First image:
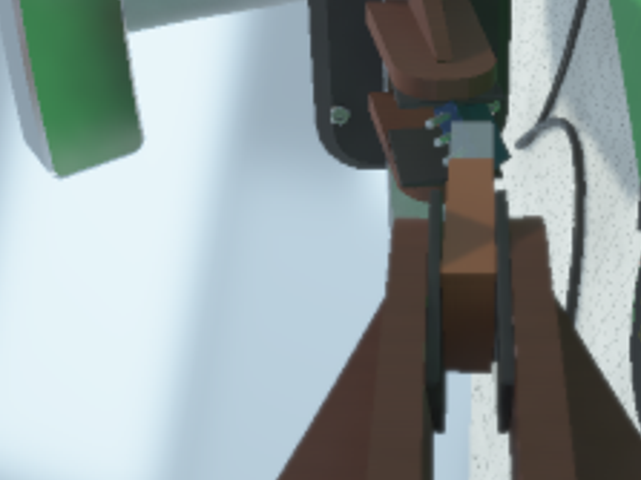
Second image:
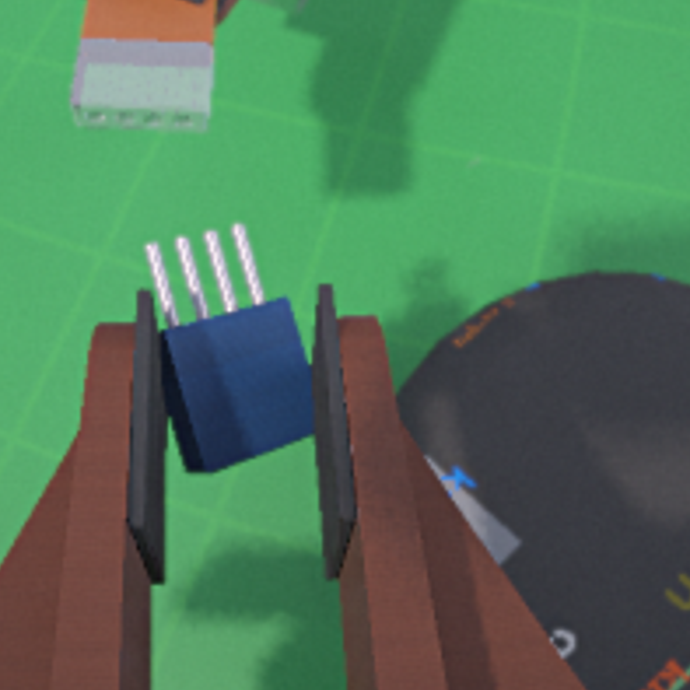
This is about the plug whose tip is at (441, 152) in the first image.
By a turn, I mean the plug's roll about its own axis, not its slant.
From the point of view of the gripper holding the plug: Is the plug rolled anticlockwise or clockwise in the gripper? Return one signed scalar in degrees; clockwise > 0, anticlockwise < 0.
32
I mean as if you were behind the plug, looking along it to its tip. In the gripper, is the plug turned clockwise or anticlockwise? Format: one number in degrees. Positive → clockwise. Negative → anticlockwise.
32
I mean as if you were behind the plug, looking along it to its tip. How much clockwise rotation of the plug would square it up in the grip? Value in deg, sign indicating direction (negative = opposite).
-32
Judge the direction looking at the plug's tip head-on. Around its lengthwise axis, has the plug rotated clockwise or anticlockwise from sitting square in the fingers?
anticlockwise
